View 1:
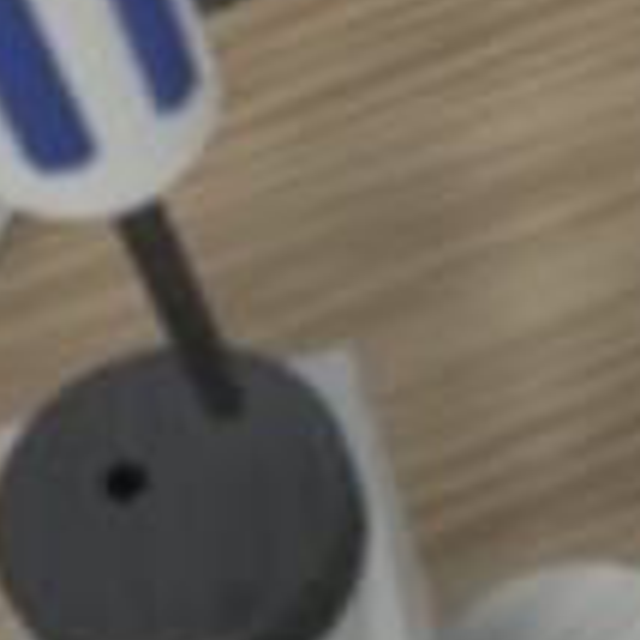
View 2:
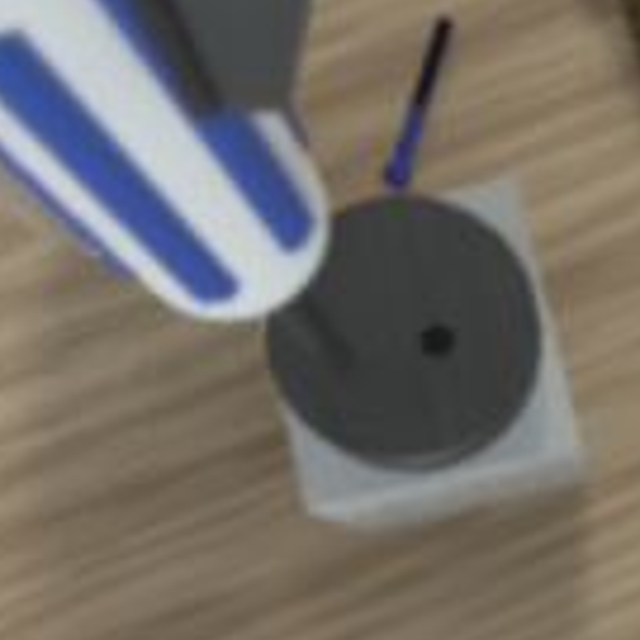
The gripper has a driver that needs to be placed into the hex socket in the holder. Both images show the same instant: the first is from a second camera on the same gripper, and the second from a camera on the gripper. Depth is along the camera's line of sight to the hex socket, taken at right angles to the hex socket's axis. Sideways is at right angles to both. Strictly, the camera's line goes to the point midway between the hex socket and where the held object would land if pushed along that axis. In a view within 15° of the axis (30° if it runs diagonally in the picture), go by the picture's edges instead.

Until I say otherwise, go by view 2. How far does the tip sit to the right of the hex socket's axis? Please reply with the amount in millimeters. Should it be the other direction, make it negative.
-10
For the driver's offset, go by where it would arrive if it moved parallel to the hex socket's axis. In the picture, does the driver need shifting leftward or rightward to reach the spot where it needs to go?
It needs shifting rightward.
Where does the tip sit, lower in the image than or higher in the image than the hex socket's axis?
lower
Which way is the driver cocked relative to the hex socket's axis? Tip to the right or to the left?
right
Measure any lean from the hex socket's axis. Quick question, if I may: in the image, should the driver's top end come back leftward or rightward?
It should come back 3° rightward.
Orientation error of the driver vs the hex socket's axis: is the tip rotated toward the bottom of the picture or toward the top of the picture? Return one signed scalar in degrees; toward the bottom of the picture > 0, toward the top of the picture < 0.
+6
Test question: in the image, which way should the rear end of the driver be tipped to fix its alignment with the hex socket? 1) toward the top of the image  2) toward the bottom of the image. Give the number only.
2
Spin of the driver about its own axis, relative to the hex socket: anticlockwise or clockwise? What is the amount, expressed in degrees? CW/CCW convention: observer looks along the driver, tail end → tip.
Can't tell exactly from this view: somewhere between 19° clockwise and 14° anticlockwise. I'd look again from closer, or from another side.
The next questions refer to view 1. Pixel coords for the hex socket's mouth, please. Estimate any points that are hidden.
(123, 480)
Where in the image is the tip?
(225, 403)
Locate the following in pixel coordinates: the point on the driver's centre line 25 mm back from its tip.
(163, 266)
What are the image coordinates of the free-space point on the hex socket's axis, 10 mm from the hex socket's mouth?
(92, 424)
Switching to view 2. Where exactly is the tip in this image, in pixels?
(340, 362)
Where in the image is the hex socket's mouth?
(437, 340)
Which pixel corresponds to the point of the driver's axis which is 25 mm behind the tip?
(289, 298)
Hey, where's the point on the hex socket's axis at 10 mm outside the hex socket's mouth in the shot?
(428, 325)
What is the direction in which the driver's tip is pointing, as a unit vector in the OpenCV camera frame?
[0.00, 0.14, 0.99]
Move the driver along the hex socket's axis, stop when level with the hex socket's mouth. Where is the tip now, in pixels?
(349, 371)
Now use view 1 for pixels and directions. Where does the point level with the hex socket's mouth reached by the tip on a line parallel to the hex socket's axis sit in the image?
(242, 441)
